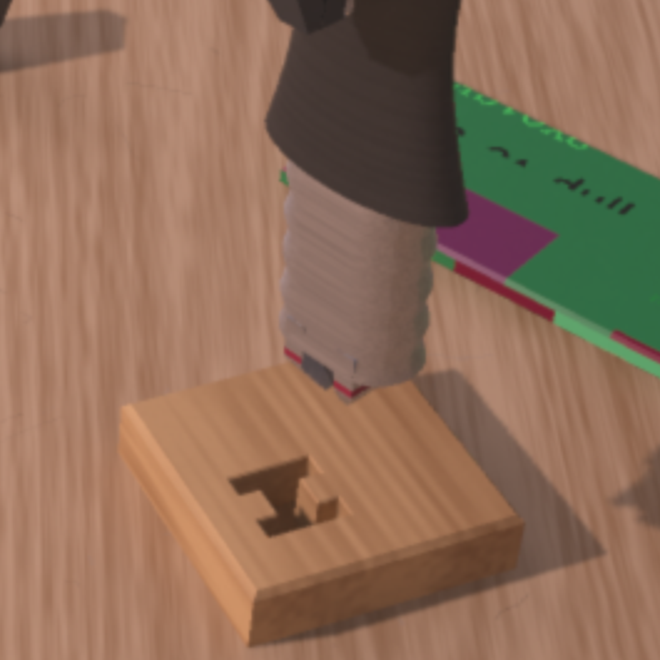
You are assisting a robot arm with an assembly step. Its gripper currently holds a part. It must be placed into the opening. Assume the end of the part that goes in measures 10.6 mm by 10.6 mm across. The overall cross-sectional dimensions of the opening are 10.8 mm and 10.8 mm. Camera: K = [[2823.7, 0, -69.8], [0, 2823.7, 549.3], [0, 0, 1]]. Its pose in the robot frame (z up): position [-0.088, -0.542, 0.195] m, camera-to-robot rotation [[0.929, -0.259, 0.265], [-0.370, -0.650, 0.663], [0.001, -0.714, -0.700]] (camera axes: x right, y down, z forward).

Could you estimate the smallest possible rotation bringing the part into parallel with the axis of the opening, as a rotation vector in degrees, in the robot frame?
[1, 2, 0]
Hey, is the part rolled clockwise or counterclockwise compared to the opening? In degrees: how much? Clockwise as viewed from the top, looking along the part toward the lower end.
counterclockwise, 18°
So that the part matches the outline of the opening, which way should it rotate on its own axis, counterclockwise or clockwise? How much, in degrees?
clockwise, 18°
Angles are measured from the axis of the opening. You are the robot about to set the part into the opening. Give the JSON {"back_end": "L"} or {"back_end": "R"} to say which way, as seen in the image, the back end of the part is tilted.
{"back_end": "L"}
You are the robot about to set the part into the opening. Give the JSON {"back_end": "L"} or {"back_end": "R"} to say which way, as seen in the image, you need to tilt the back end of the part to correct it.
{"back_end": "R"}
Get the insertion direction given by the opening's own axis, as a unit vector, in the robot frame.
[0.00, 0.00, -1.00]
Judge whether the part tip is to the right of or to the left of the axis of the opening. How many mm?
right, 5.1 mm
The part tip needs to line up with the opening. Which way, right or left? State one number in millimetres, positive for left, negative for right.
5.1
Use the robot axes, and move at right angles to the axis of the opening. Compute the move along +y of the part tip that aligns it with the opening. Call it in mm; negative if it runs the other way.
2.9
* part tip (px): [348, 386]
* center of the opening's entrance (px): [289, 495]
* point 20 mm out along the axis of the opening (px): [304, 368]
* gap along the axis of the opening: 18.3 mm
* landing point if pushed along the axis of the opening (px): [332, 502]
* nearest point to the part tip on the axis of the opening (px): [303, 379]
